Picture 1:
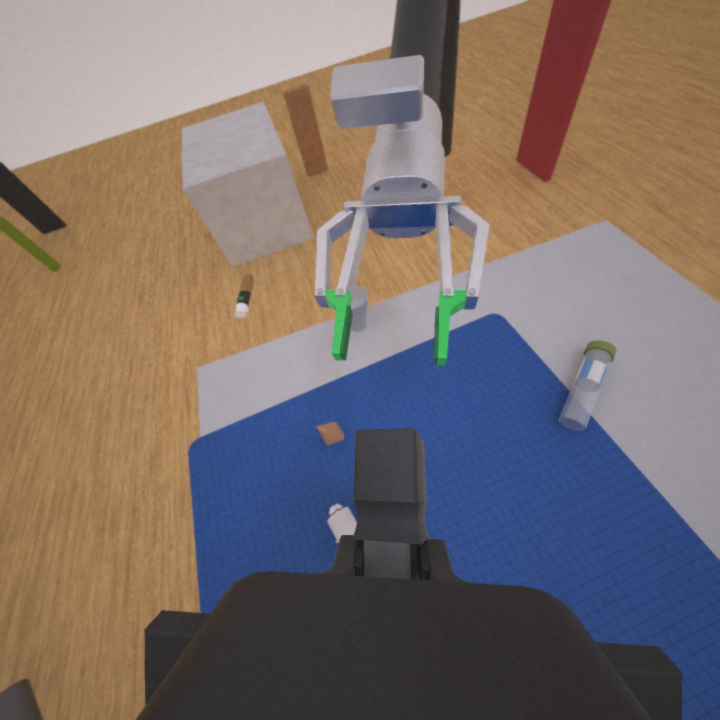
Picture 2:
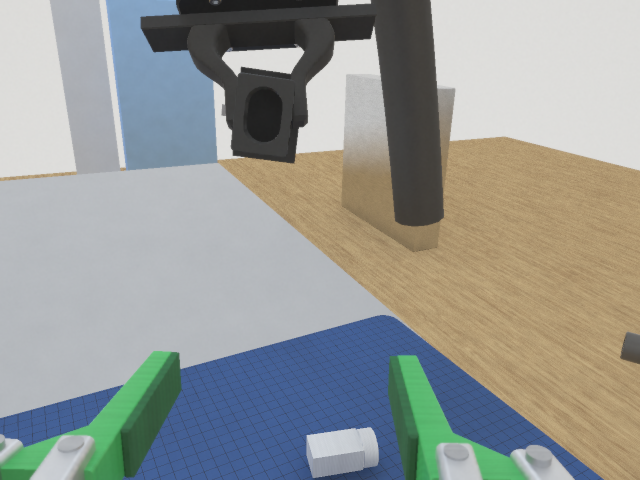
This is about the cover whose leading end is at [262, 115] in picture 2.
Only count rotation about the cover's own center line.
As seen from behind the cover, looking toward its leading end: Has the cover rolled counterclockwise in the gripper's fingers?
yes
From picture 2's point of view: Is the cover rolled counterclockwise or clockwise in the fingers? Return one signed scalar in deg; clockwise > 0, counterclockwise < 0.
11
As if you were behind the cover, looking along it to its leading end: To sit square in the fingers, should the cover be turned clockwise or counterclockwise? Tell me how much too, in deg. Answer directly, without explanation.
clockwise, 11°
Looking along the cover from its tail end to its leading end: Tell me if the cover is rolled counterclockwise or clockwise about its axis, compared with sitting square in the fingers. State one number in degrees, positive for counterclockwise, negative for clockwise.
11
